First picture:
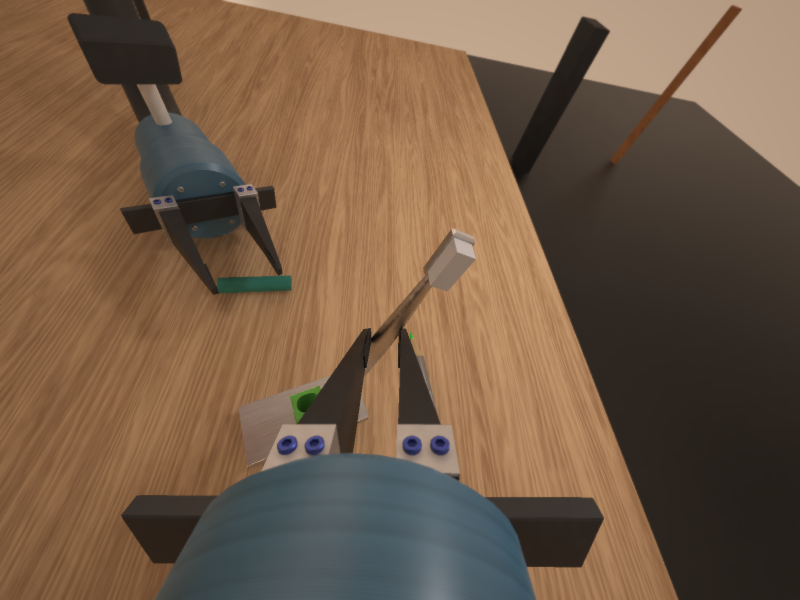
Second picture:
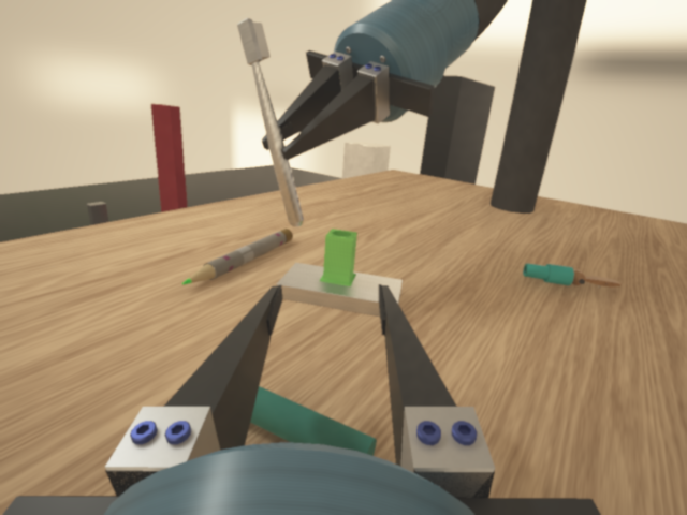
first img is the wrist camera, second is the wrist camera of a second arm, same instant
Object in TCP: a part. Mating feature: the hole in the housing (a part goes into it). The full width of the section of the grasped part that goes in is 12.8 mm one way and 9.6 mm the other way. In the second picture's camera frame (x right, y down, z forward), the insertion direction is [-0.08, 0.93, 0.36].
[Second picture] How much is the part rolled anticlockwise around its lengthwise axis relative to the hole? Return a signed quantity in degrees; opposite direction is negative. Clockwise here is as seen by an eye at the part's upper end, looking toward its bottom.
-24
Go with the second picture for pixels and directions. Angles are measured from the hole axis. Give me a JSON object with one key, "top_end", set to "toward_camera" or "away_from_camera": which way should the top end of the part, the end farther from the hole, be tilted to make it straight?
{"top_end": "toward_camera"}
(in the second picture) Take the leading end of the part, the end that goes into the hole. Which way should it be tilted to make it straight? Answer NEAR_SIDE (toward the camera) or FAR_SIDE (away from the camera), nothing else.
FAR_SIDE
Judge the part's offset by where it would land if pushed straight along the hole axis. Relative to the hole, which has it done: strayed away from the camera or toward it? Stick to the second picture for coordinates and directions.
away
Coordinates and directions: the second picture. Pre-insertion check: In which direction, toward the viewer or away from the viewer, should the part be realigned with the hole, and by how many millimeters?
Toward the viewer, 4.0 mm
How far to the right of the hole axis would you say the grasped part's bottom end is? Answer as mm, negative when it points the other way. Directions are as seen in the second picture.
-33.7
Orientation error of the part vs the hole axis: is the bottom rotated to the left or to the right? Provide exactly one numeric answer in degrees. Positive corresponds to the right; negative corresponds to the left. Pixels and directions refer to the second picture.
17
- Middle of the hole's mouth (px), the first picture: [308, 402]
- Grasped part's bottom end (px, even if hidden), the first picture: [352, 378]
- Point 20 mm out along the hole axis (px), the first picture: [305, 393]
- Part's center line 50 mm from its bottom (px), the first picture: [379, 343]
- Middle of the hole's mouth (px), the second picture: [341, 233]
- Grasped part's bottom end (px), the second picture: [297, 225]
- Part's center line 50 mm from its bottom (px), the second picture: [280, 159]
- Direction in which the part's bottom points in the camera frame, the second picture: [0.21, 0.94, 0.29]
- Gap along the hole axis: 2.6 mm
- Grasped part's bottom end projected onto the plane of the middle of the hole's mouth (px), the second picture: [297, 229]
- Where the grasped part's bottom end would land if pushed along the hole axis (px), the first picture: [352, 379]
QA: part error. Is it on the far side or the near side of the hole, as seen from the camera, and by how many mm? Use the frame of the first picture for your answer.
Far side, 12.6 mm
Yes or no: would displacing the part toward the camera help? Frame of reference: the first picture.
Yes
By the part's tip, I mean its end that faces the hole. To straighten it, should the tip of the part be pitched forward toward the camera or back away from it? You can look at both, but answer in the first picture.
The tip should be pitched back away from the camera.
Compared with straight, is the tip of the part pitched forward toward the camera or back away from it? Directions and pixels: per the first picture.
The tip is pitched forward toward the camera.
